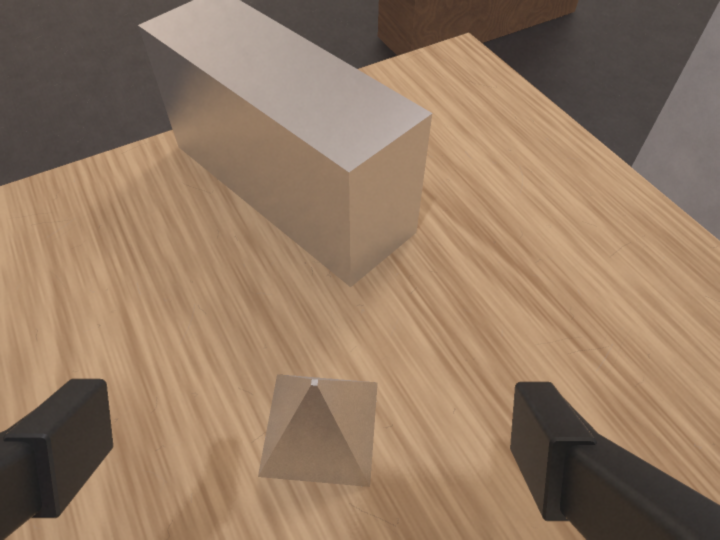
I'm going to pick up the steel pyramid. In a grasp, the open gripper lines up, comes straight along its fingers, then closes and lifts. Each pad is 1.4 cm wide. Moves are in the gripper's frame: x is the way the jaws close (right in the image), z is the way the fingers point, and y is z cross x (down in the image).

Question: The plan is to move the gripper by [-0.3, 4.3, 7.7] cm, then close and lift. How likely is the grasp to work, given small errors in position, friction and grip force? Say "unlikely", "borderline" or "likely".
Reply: borderline

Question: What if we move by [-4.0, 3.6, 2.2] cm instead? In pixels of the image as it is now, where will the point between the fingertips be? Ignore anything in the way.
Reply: [168, 497]

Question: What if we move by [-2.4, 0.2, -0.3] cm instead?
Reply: [196, 432]

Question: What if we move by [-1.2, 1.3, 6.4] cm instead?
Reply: [292, 357]

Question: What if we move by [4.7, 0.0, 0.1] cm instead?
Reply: [530, 415]

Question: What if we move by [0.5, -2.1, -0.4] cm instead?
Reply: [331, 327]

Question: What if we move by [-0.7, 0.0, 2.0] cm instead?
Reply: [290, 376]

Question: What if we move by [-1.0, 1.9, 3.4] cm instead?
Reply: [287, 418]

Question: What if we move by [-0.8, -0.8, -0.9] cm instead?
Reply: [265, 402]
